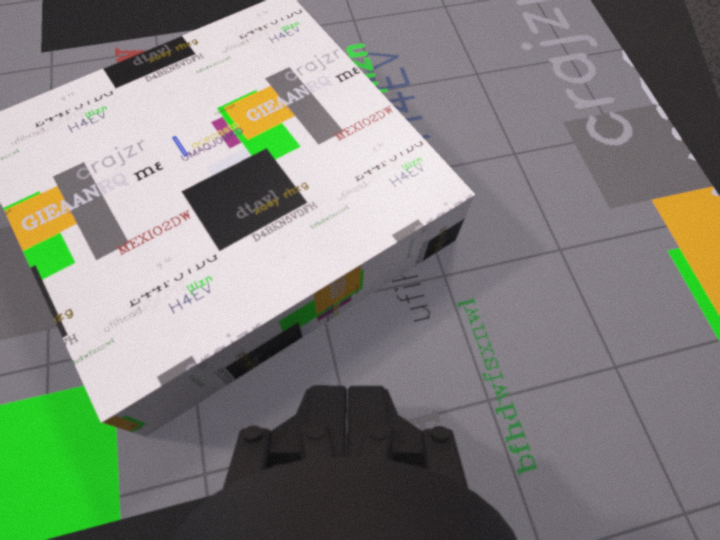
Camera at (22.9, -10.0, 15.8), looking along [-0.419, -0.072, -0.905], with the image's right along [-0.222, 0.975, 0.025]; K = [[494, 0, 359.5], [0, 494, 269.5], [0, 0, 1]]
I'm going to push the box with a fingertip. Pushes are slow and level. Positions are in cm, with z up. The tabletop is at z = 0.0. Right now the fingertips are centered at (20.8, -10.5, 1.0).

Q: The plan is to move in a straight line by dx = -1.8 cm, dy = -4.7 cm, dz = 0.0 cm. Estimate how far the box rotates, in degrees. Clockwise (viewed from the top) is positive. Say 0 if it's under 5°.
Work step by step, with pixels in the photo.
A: The push goes from (347, 418) to (215, 326).
In the photo, it goes mostly left.
The center of mass is at (225, 186). Projected to the push's height, it's at (228, 195).
The push's line passes below the center of mass.
Pushing left, below the center of mass, turns it clockwise.
Answer: 16

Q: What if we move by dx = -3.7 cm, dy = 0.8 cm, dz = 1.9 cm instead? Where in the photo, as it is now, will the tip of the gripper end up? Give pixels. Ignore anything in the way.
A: (404, 285)

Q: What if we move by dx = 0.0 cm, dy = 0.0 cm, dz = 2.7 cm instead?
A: (347, 401)
